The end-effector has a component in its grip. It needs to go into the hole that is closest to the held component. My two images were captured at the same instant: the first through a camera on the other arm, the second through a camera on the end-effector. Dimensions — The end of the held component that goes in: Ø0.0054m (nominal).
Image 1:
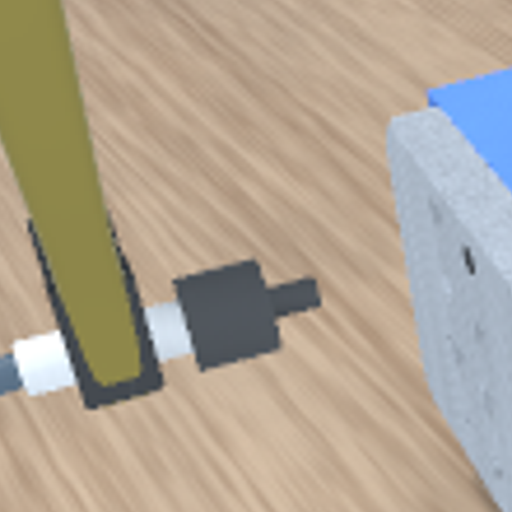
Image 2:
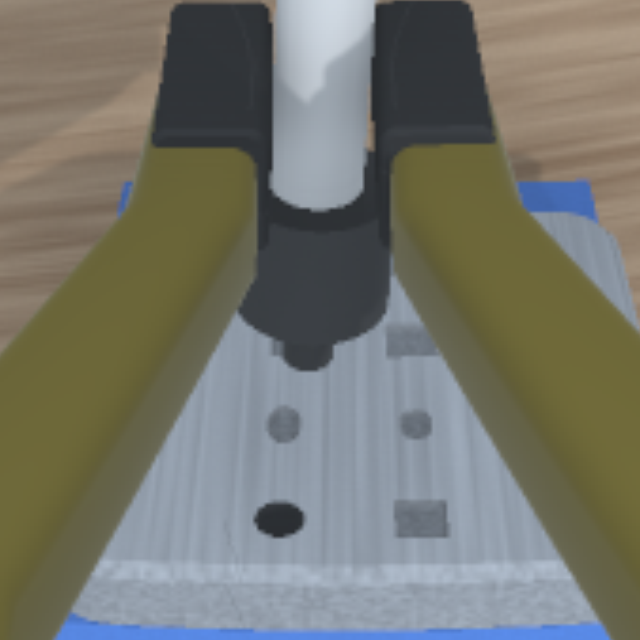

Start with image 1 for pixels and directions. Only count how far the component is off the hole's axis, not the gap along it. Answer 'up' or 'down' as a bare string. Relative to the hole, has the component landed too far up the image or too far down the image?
up

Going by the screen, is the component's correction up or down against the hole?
The correction is down on the screen.

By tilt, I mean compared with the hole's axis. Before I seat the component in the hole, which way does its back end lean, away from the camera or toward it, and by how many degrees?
Away from the camera, by 2.6 degrees.

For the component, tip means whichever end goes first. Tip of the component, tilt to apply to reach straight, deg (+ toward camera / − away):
-2.6°

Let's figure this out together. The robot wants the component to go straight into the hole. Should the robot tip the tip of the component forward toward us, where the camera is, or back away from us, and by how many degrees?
Back away from us, 2.6 degrees.

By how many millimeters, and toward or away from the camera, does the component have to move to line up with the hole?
2.8 mm toward the camera.

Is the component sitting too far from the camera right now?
Yes

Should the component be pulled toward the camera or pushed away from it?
pulled

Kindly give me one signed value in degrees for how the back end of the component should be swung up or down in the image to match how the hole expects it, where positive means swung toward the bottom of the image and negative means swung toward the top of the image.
+1.6°

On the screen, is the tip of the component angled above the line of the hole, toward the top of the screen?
No
